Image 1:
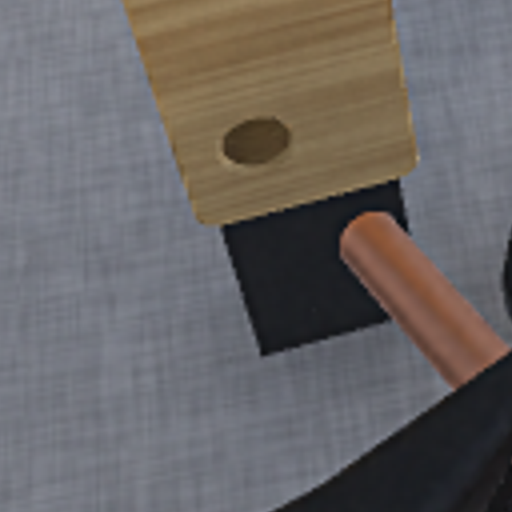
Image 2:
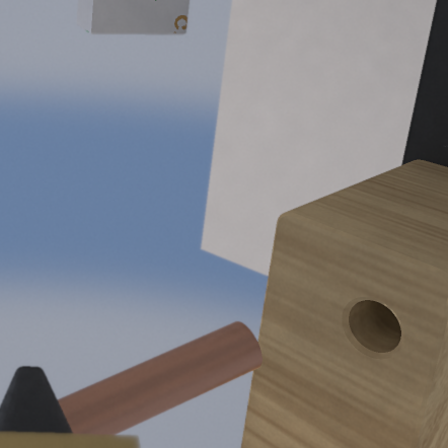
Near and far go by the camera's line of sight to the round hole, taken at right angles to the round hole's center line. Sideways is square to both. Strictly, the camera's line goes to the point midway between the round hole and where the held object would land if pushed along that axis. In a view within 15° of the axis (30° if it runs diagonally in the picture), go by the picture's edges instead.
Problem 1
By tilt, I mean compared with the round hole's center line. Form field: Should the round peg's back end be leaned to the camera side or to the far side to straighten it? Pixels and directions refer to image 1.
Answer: The back end should be leaned 13° to the far side.
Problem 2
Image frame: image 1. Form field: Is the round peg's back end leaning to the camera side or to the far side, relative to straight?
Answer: The back end leans 13° to the camera side.
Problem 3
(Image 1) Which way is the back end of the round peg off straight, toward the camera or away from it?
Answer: Toward the camera, by 13°.
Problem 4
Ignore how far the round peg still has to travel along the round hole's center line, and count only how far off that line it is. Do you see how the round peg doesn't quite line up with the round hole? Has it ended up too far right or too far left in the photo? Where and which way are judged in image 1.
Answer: It's ended up too far right.
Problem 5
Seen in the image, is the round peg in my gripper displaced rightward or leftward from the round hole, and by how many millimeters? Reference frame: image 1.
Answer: Rightward, 11.7 mm
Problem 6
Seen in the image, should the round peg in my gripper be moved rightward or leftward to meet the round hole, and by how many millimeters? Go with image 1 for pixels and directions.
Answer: Leftward, 11.7 mm
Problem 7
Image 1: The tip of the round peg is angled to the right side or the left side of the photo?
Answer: It is angled to the left side.
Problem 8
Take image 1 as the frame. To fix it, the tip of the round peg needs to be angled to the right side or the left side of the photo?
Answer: It needs to be angled to the right side.
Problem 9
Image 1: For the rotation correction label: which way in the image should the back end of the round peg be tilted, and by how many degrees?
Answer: Left, 16°
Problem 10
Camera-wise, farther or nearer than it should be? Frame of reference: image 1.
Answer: Nearer
